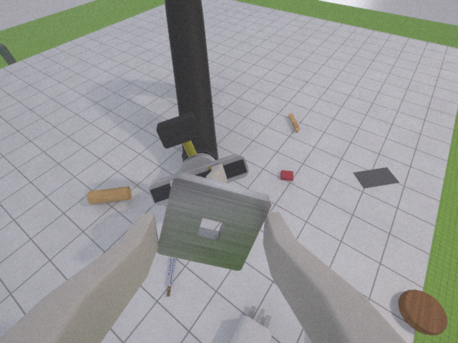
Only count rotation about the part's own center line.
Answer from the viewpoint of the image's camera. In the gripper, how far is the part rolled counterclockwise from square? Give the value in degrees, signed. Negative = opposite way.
-17

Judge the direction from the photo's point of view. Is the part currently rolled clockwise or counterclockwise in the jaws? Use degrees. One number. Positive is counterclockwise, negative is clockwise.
-17
